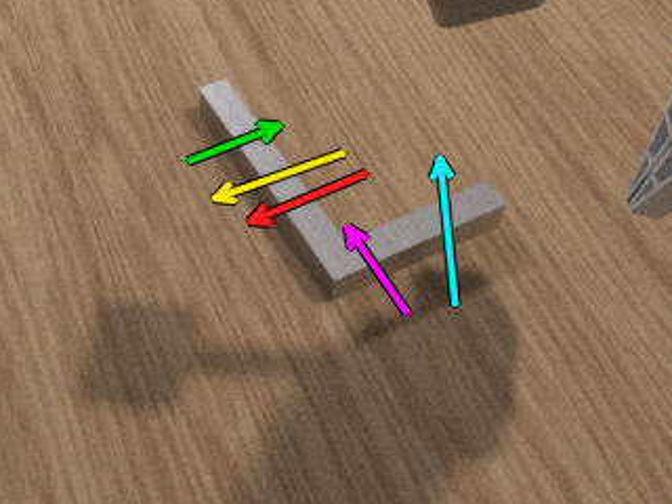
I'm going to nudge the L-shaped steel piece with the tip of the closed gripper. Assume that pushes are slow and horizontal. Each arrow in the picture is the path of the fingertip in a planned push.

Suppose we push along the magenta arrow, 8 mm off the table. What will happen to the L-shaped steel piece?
It slides along with almost no turn.

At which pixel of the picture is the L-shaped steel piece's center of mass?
(329, 201)

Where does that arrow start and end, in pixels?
From (406, 312) to (348, 228)
